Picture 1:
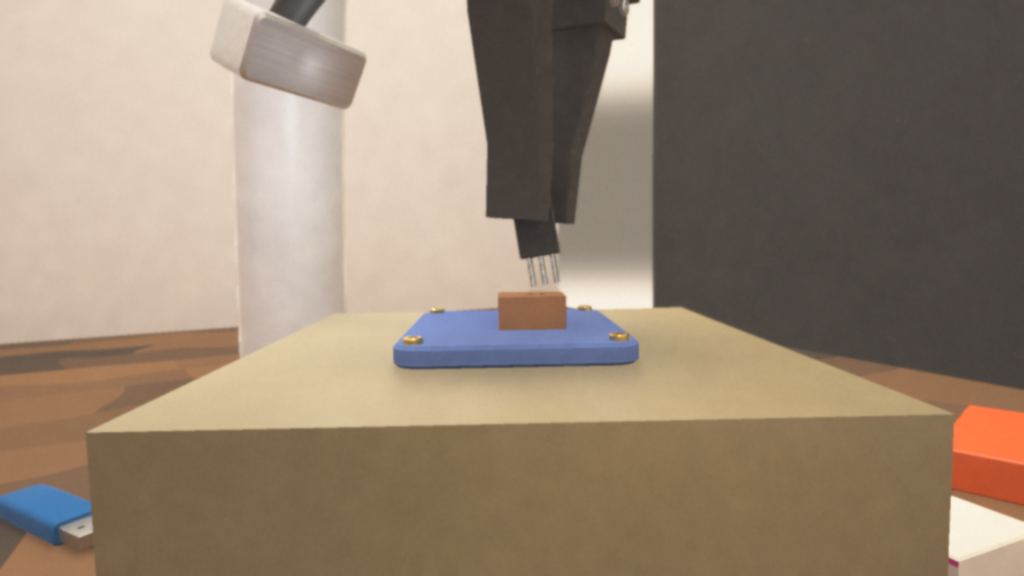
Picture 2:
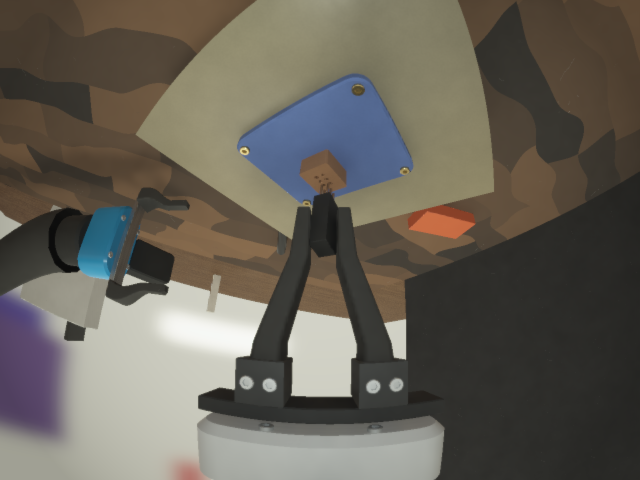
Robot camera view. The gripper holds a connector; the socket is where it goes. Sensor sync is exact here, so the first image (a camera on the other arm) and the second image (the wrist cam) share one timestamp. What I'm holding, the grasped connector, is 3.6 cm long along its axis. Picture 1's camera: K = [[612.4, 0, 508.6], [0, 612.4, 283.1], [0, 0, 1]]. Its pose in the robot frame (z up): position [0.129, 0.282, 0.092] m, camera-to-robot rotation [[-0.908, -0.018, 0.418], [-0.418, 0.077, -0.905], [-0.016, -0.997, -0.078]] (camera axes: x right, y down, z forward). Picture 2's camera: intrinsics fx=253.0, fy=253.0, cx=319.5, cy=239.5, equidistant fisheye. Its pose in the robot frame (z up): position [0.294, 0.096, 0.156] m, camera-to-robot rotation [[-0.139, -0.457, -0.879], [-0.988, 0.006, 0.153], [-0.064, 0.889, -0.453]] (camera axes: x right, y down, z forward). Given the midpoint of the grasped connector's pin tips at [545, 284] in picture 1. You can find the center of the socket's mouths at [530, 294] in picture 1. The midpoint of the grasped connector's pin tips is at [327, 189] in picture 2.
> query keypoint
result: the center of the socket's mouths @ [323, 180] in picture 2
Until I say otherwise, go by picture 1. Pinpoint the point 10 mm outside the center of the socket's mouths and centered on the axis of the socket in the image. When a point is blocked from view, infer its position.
[530, 260]
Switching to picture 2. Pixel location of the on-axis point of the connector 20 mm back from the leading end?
[324, 219]
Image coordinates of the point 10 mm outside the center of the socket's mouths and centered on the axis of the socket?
[322, 196]
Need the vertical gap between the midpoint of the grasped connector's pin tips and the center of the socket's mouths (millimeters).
2.8
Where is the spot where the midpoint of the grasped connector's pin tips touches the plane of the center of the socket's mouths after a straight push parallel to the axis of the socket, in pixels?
[328, 185]
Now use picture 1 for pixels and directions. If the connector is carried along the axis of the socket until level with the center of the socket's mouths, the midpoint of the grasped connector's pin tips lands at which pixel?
[545, 293]
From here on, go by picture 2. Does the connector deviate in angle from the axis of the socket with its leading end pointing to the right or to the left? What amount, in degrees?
1° right
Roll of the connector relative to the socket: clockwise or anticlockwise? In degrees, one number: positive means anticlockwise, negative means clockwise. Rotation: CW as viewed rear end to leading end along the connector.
-10
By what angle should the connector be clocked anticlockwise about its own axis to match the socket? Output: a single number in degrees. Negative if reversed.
+10
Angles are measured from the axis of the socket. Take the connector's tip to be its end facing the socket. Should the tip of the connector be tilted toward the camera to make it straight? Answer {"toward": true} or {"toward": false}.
{"toward": true}
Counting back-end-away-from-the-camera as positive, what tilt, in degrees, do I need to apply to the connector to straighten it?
9 degrees
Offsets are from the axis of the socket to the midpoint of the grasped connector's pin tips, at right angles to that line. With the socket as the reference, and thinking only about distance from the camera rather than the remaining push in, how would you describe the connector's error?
Further from the camera than the target
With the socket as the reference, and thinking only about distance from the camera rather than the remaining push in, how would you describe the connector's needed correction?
Closer to the camera
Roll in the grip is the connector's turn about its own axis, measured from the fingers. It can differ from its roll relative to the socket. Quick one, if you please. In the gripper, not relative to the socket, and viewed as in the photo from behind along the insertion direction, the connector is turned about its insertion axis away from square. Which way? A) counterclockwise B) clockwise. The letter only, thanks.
A
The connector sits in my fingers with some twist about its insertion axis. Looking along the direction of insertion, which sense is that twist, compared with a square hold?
Counterclockwise
